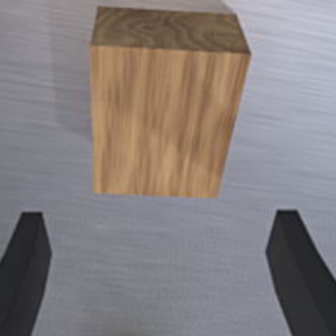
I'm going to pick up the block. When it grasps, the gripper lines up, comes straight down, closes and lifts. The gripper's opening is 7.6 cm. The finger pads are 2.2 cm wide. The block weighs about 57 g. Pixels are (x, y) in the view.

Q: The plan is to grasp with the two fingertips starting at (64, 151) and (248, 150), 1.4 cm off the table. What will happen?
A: It's held firmly, and lifts cleanly.
